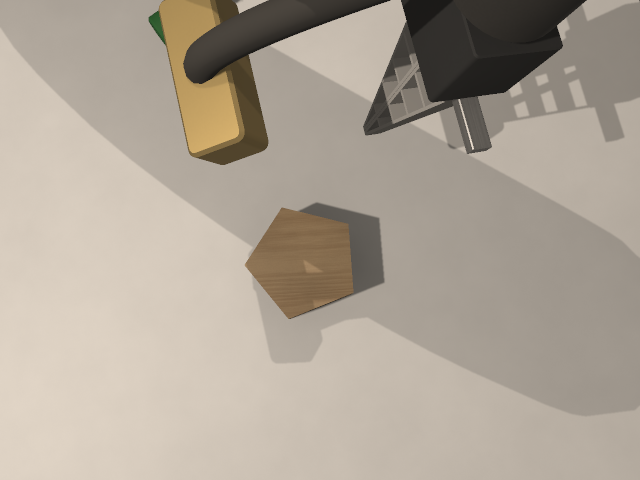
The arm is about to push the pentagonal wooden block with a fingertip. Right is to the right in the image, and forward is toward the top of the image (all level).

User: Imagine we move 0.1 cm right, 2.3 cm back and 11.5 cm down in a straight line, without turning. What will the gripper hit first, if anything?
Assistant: The table
